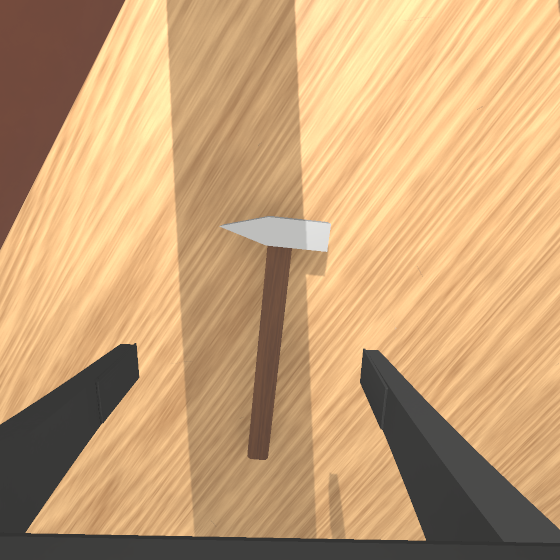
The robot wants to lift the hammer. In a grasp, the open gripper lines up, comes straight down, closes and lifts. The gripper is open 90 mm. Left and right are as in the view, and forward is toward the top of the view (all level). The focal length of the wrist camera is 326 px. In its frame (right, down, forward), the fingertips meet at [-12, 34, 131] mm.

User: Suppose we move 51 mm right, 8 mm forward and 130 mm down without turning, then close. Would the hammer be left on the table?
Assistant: Yes
